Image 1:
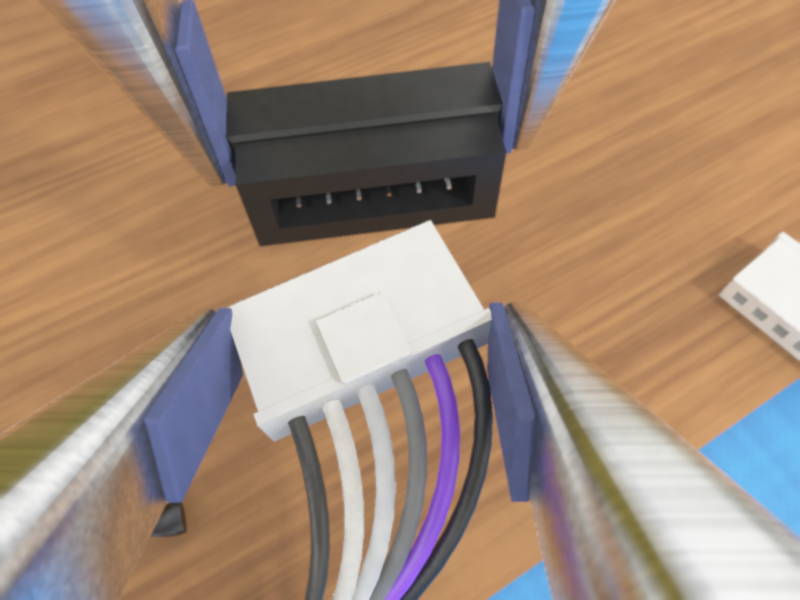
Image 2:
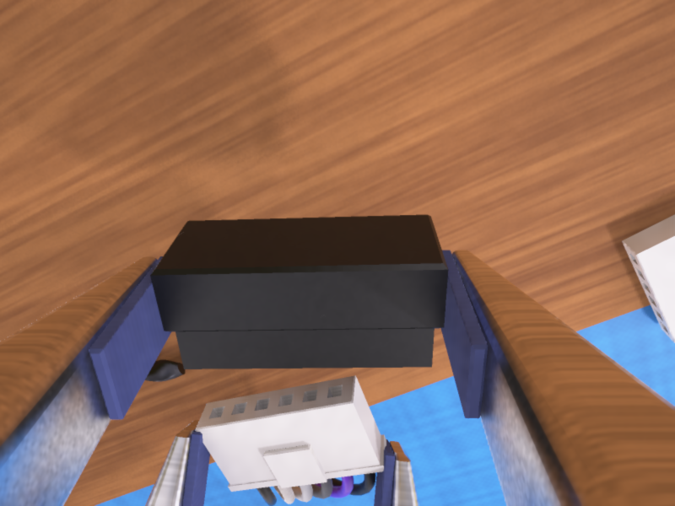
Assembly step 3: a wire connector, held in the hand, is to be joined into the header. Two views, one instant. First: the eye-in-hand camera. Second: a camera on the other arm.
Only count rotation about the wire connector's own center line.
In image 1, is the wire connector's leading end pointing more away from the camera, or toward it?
Away
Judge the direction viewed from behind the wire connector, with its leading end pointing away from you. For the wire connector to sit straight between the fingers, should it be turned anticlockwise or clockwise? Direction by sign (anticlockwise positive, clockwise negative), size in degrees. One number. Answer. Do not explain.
-3.1
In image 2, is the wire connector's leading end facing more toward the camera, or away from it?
Toward
